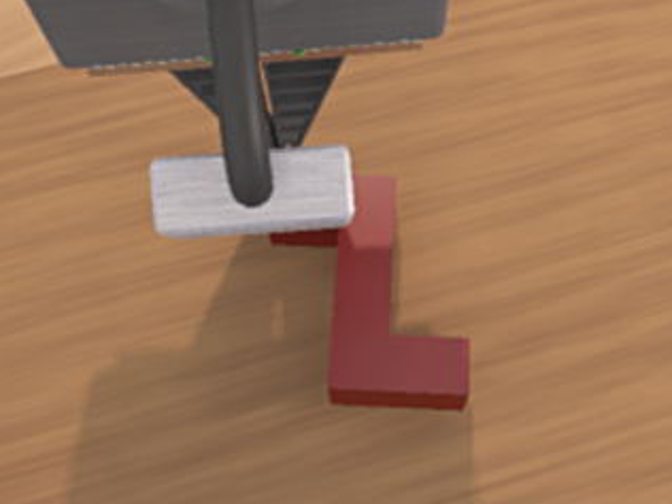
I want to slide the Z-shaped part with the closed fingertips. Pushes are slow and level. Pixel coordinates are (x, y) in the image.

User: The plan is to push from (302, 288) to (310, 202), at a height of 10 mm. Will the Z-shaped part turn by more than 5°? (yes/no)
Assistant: yes
